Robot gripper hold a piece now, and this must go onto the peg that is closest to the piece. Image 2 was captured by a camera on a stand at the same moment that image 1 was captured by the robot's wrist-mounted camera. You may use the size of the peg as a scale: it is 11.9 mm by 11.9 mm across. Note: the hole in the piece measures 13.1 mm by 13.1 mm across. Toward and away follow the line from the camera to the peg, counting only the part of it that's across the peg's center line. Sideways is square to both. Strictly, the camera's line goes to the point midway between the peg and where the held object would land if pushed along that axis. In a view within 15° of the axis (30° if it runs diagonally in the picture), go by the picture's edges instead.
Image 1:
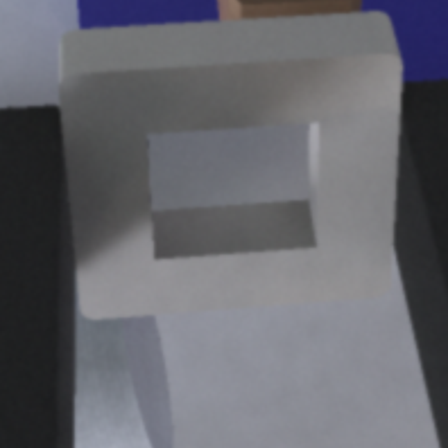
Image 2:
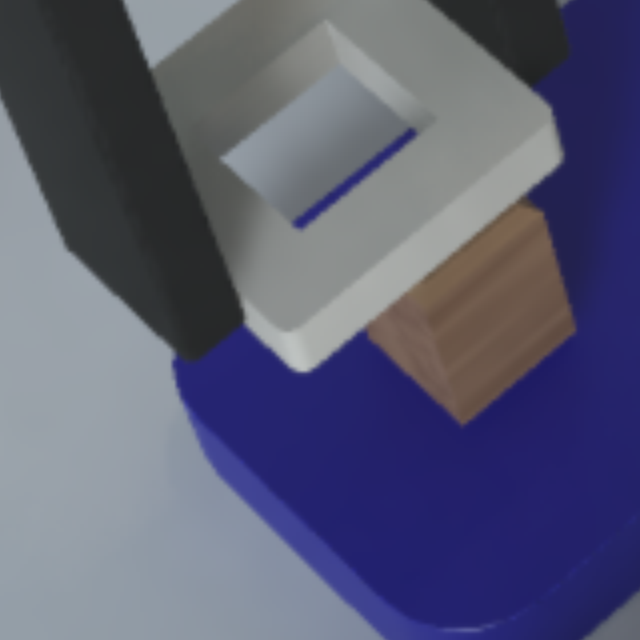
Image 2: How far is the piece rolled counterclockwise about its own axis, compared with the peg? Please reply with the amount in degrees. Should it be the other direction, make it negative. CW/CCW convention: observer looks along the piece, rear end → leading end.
0.4
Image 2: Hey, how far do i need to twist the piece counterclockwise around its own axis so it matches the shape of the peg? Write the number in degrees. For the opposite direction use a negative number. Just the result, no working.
-0.4
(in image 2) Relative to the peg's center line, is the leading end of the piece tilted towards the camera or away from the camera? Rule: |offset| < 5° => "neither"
neither
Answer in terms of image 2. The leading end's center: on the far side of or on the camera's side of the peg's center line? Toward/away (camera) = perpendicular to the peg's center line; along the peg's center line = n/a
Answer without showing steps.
camera's side
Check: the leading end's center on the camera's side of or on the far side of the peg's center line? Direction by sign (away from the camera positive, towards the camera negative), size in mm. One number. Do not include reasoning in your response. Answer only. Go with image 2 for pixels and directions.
-2.6
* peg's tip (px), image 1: [295, 46]
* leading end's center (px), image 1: [229, 145]
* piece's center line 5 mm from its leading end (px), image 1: [233, 186]
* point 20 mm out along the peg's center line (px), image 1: [323, 198]
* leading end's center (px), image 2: [327, 167]
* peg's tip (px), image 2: [432, 208]
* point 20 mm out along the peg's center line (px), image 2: [385, 60]
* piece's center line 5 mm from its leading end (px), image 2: [314, 129]
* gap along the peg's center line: 13.3 mm
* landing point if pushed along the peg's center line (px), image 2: [360, 262]
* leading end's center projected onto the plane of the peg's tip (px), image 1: [217, 48]
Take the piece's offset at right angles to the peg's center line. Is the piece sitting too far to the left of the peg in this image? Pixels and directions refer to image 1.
Yes
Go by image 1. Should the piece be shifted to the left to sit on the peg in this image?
No
